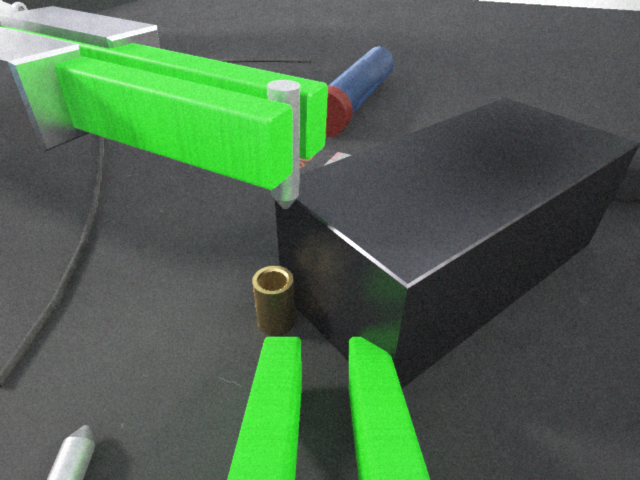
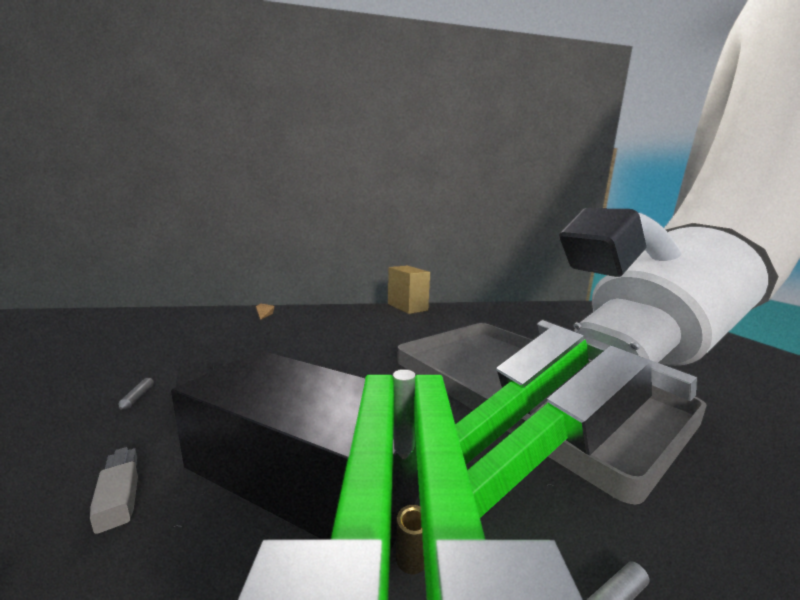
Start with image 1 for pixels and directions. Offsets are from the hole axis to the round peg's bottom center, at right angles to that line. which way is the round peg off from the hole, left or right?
right
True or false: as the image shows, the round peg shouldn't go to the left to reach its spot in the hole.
False
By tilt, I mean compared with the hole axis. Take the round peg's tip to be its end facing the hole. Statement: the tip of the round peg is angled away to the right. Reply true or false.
false
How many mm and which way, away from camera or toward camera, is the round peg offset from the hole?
2.1 mm away from the camera.
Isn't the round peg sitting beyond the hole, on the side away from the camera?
Yes
